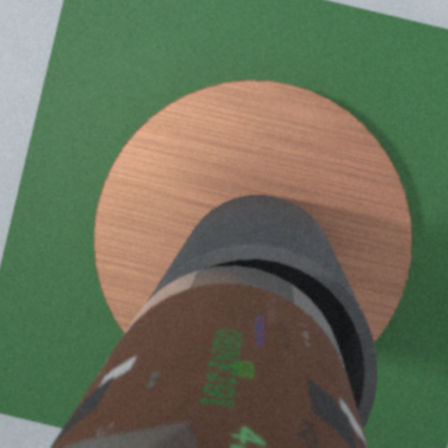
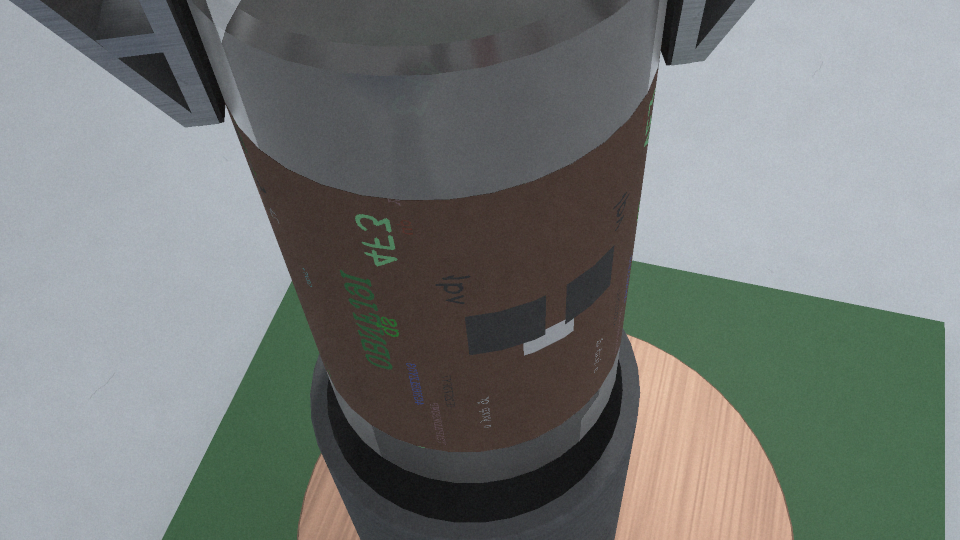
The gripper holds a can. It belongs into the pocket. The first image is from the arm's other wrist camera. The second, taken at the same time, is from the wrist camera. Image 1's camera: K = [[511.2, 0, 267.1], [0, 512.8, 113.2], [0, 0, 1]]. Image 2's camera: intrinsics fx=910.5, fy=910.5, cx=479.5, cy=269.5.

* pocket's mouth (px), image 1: [251, 372]
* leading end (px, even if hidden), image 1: [230, 375]
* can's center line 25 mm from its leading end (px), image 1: [221, 434]
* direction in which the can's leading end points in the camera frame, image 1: [0.00, 0.00, 1.00]
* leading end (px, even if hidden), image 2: [474, 353]
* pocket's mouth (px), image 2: [473, 379]
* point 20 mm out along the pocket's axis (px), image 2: [467, 327]
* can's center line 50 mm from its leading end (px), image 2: [456, 195]
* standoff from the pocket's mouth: 1 mm
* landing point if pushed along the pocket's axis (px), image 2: [474, 356]
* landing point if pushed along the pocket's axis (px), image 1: [230, 372]

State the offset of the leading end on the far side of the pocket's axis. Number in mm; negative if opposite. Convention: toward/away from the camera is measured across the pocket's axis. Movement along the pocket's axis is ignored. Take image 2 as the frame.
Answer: 6

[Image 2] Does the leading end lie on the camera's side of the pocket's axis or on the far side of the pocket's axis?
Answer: far side

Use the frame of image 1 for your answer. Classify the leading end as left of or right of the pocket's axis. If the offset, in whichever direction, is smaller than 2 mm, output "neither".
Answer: left

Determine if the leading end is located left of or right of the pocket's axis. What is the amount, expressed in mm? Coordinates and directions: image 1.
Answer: left, 6 mm
